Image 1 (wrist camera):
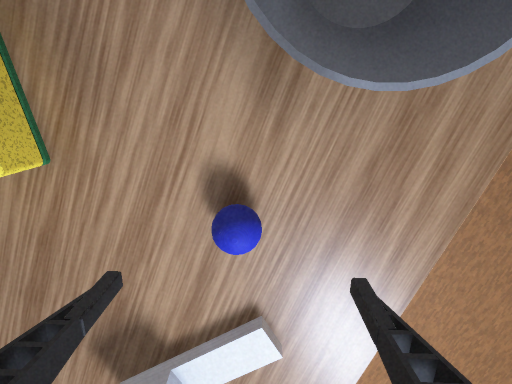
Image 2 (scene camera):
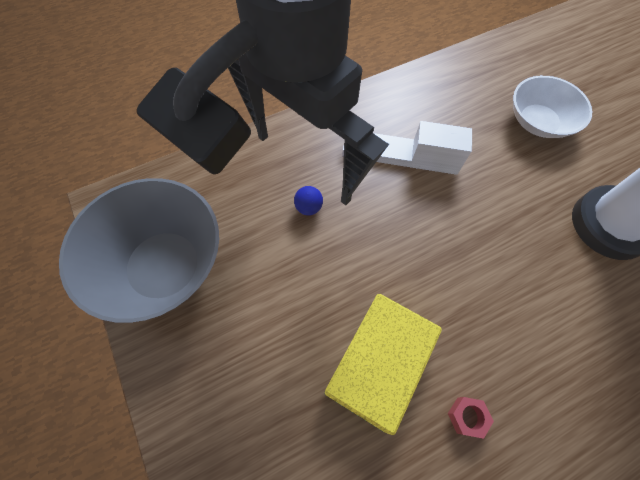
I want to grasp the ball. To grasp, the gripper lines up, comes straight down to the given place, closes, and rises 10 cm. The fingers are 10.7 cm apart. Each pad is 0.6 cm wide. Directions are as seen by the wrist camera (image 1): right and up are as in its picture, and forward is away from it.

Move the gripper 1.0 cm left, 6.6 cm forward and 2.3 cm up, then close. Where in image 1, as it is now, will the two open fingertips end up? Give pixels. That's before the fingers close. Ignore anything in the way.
(151, 218) and (304, 222)

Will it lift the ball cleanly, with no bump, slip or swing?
Yes
